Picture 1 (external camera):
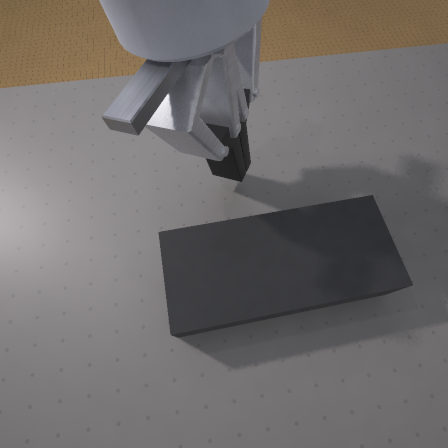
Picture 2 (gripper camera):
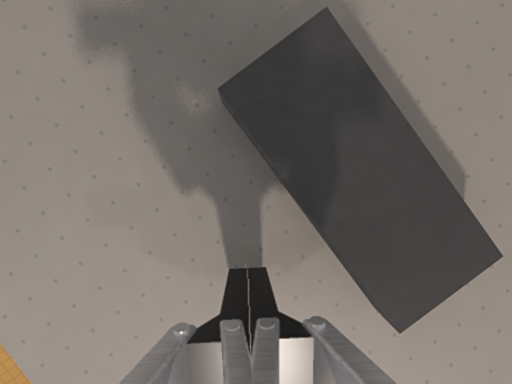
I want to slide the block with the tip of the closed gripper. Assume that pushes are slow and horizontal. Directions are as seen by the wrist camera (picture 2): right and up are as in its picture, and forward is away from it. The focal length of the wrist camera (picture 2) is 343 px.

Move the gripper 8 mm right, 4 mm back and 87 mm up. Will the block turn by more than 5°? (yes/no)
yes

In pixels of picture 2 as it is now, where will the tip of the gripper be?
(267, 79)

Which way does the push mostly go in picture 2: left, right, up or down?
up

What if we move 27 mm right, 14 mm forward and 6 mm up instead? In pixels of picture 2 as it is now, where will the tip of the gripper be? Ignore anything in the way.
(307, 267)

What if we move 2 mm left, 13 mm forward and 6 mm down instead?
(245, 294)

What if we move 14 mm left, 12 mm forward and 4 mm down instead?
(217, 291)

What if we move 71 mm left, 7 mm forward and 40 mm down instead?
(88, 376)
